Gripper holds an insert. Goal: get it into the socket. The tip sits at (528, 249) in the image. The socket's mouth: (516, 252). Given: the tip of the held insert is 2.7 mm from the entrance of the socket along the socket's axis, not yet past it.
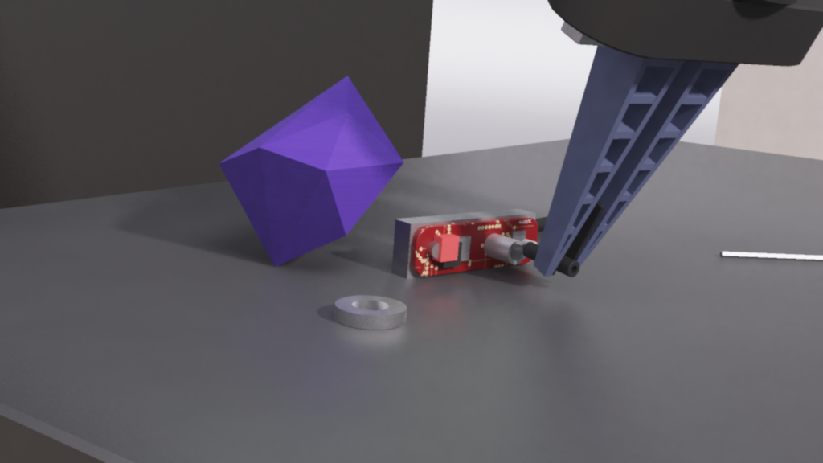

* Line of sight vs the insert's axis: 49 degrees
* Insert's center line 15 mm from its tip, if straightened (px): (553, 256)
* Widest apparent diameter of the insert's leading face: 16 px
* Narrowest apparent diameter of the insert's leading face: 11 px
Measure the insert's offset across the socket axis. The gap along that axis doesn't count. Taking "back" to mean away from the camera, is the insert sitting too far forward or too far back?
too far back
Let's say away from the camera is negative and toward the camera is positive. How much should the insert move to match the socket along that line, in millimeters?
+4 mm
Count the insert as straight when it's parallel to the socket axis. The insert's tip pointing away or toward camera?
toward
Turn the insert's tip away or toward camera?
away
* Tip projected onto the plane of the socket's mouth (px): (524, 247)
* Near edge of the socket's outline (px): (510, 250)
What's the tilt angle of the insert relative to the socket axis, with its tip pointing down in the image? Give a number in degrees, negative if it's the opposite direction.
-5
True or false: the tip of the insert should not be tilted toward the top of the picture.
True
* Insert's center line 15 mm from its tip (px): (553, 260)
